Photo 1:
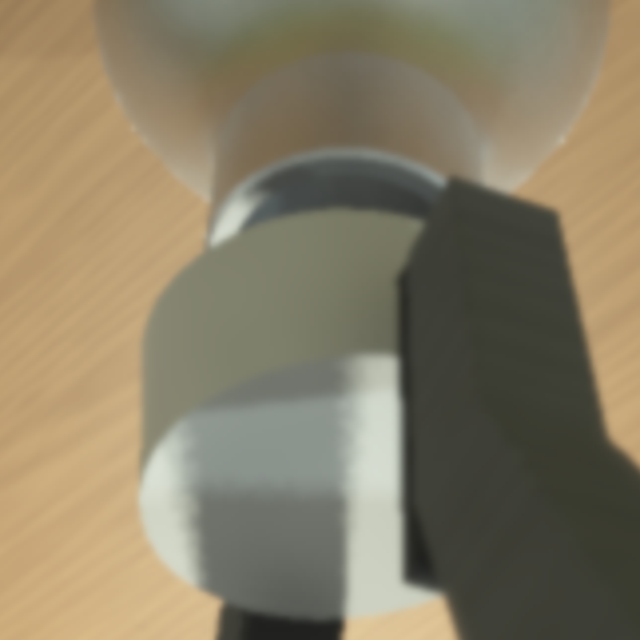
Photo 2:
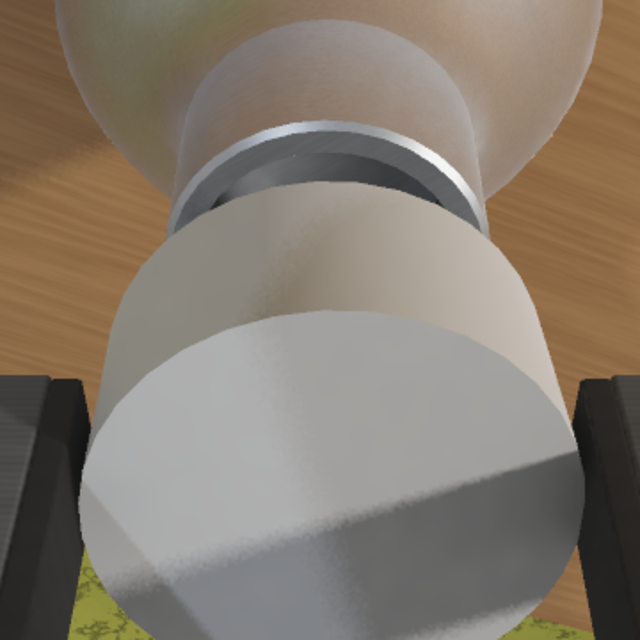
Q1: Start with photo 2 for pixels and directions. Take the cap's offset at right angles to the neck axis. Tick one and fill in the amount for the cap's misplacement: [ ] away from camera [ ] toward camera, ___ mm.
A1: Away from camera, 1 mm
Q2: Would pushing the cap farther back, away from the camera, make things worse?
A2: Yes
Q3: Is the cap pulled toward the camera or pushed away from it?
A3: pushed
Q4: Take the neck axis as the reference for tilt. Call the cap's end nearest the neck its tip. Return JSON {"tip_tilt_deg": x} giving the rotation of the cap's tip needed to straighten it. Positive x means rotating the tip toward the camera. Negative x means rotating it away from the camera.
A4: {"tip_tilt_deg": 7}
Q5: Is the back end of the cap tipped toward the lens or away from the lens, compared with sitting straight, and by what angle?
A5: Toward the lens, 7°
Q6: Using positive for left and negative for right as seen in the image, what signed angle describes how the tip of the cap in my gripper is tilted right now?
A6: 2°
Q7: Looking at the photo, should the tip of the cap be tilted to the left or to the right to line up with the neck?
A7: To the right.
